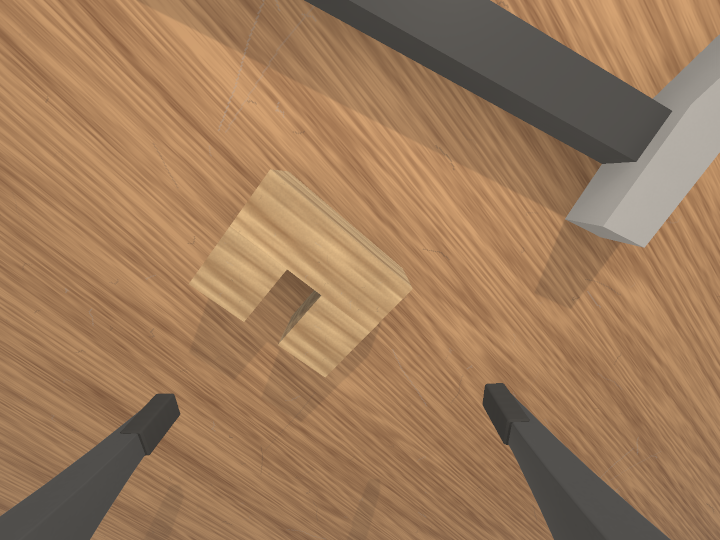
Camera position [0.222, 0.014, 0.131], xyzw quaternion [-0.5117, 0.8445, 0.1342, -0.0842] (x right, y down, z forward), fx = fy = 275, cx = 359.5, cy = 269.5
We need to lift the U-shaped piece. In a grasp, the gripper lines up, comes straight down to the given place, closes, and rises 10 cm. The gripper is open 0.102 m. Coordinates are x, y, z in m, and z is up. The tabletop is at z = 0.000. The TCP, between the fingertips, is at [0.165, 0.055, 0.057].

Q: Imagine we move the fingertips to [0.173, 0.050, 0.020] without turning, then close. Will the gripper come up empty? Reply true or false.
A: false

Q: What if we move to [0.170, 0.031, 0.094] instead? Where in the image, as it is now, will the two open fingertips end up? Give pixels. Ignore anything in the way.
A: [142, 488] and [678, 472]

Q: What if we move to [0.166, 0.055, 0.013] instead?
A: [233, 331] and [442, 324]

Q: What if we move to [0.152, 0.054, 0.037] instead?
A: [230, 387] and [474, 379]
